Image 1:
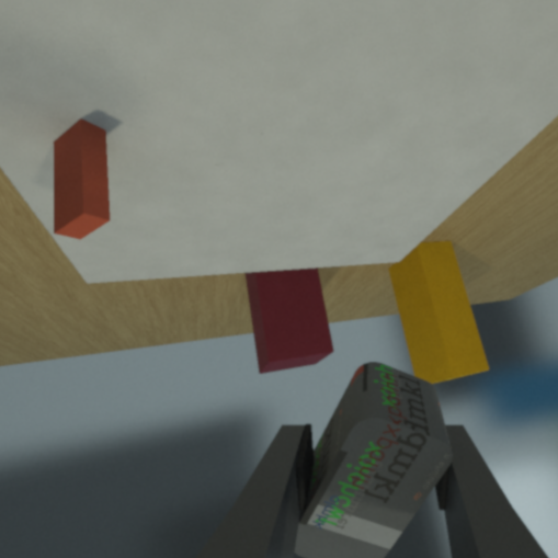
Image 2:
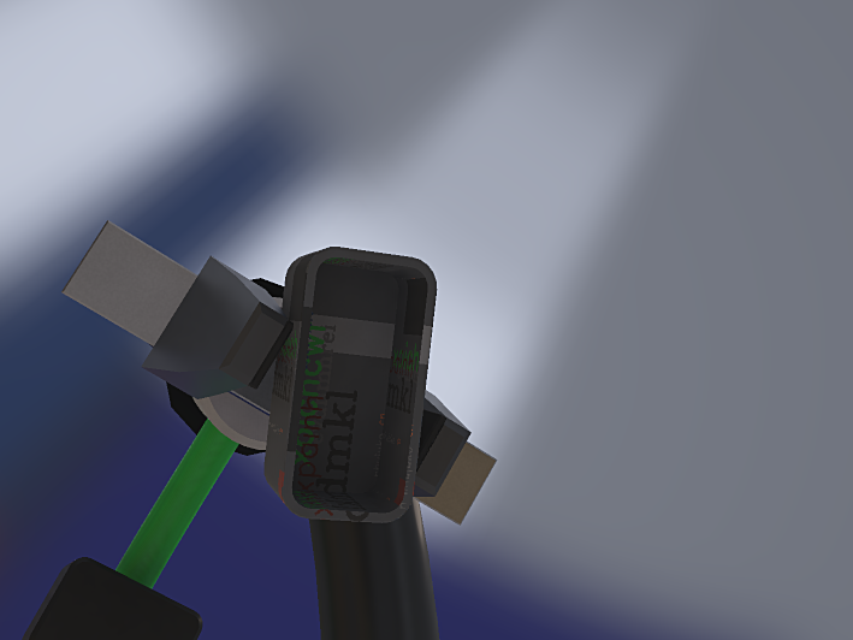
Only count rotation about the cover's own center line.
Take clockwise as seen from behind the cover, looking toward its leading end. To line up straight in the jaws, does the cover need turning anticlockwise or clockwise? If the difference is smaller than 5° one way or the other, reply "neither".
Anticlockwise
